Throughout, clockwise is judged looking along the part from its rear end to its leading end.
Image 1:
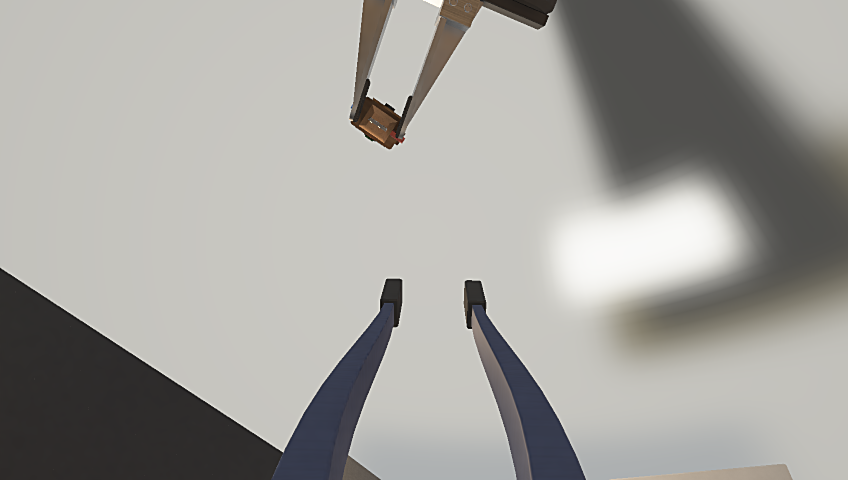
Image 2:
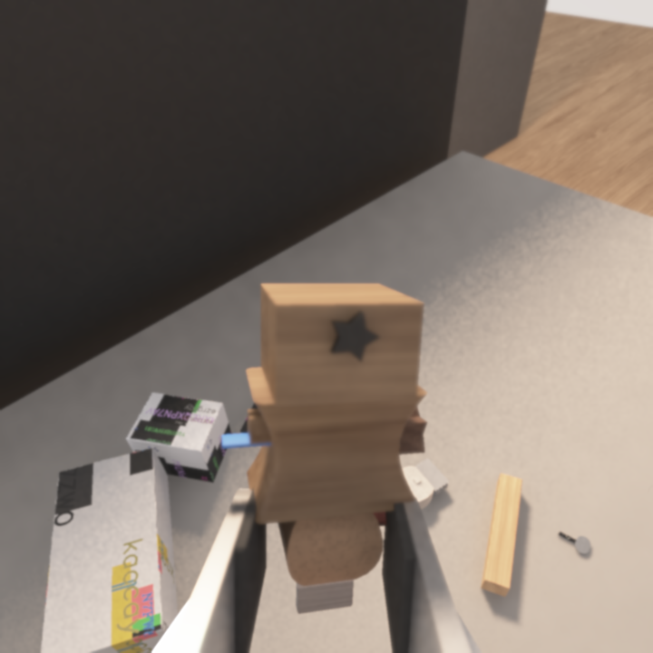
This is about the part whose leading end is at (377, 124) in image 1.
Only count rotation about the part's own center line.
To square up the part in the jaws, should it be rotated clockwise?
yes
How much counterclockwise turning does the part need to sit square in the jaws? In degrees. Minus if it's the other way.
-14
